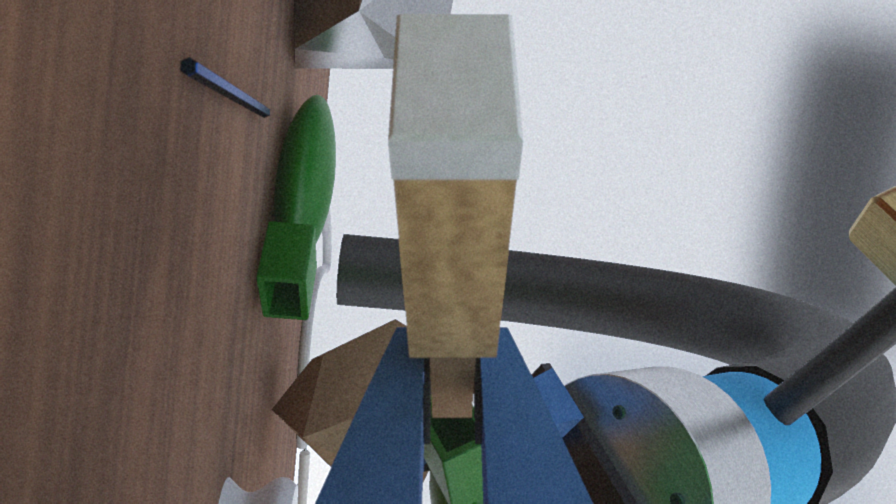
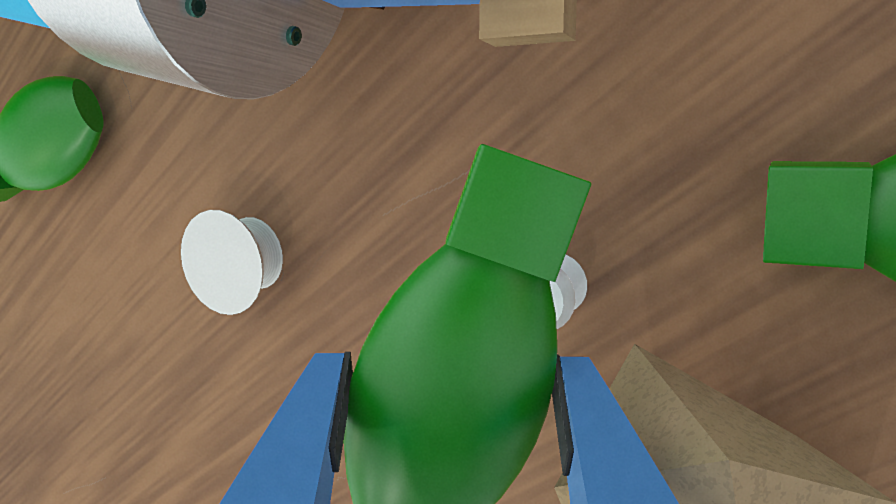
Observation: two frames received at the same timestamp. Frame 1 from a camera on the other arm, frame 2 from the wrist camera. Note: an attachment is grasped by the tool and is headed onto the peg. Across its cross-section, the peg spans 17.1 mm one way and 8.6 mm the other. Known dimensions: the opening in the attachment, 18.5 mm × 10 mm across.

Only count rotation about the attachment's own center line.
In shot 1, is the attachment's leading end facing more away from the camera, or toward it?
toward
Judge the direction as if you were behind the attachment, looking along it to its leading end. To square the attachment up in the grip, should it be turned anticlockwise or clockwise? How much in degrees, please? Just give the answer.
0°
